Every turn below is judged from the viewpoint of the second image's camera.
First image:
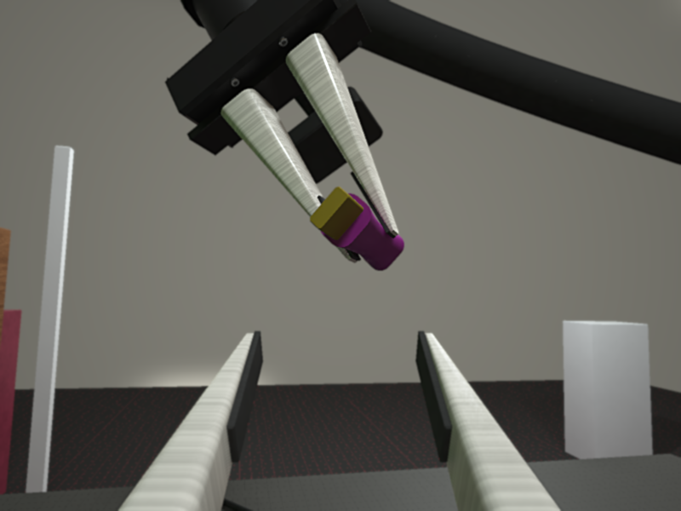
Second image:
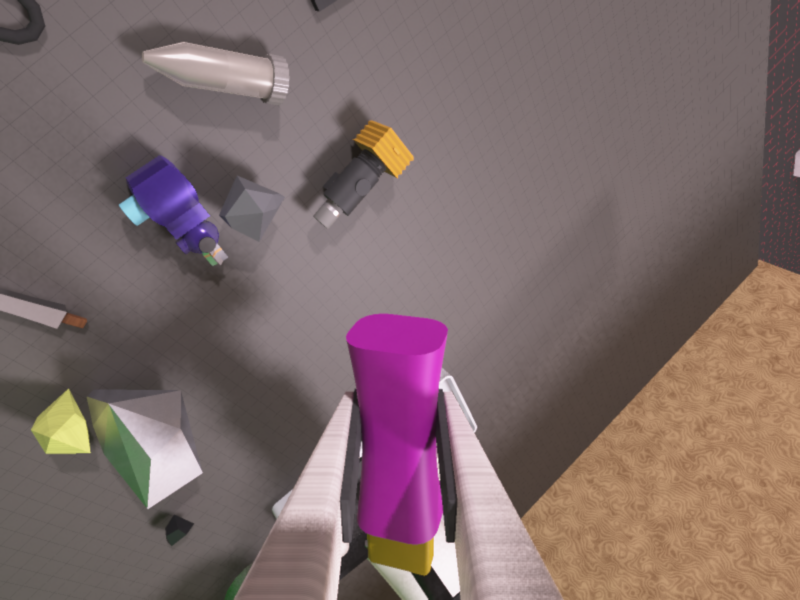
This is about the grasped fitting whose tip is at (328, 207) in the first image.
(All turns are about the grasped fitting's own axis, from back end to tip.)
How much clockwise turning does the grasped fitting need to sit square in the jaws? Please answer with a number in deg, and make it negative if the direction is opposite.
-16

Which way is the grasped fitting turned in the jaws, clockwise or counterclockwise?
clockwise
